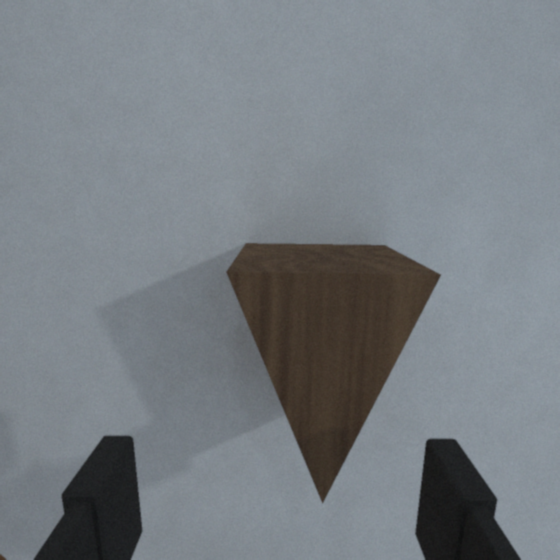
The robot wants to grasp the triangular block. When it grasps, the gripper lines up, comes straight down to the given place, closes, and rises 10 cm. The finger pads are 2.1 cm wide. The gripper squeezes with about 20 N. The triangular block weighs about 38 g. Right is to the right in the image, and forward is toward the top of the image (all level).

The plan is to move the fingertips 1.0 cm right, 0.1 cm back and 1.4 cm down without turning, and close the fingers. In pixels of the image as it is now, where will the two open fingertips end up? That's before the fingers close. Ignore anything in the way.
[204, 443] and [442, 446]

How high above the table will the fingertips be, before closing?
4.6 cm

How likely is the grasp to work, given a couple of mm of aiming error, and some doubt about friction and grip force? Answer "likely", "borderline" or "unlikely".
borderline

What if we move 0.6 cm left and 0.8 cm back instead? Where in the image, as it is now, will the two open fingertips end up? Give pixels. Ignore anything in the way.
[112, 518] and [385, 521]

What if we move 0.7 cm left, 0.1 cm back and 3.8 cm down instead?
[165, 388] and [351, 390]

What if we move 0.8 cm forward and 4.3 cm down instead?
[188, 355] and [371, 356]

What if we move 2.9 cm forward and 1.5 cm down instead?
[152, 322] and [407, 324]

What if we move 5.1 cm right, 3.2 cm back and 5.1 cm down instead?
[344, 449] and [503, 450]

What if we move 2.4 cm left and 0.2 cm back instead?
[20, 492] and [299, 494]
